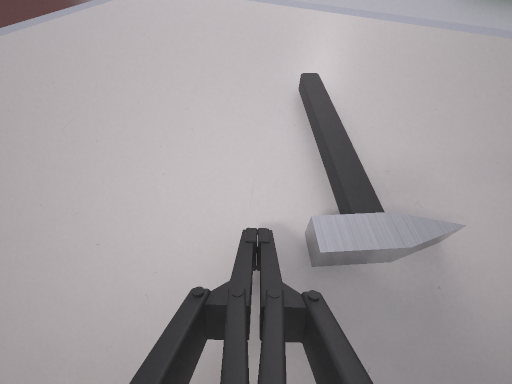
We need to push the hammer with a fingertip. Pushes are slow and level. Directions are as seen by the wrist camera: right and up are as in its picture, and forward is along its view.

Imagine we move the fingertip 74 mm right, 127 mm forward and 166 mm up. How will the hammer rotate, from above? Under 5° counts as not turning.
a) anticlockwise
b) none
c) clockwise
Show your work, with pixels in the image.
The push goes from [257, 241] to [317, 81].
In the image, it goes mostly up.
The center of mass is at [362, 220].
The push's line passes left of the center of mass.
Pushing up, left of the center of mass, turns it clockwise.
Answer: c

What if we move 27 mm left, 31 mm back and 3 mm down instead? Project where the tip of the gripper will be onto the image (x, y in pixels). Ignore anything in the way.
[203, 260]

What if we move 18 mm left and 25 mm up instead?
[229, 202]
